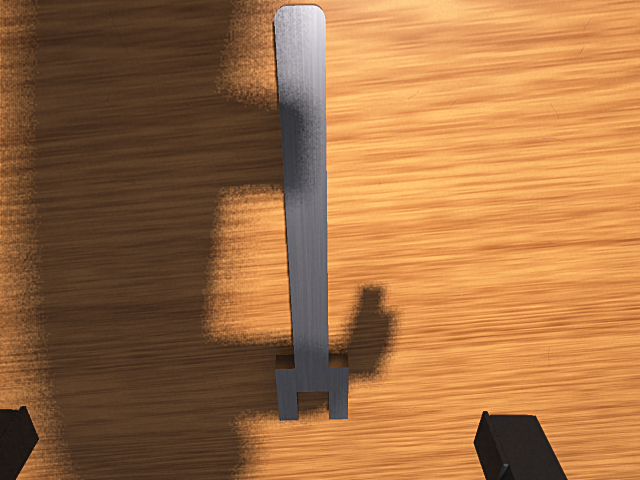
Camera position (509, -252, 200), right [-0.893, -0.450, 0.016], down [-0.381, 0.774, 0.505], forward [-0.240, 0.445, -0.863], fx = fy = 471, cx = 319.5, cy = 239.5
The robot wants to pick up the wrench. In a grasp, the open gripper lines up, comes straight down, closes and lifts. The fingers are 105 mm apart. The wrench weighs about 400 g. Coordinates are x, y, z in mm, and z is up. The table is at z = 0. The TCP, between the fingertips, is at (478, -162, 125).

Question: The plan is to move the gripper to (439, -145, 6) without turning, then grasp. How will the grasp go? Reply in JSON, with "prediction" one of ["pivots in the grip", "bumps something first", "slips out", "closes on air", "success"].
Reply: {"prediction": "success"}

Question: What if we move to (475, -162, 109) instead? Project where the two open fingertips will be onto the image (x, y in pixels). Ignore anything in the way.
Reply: (76, 373) and (469, 378)

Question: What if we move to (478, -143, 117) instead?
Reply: (37, 436) and (427, 439)

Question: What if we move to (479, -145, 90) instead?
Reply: (79, 358) and (411, 363)
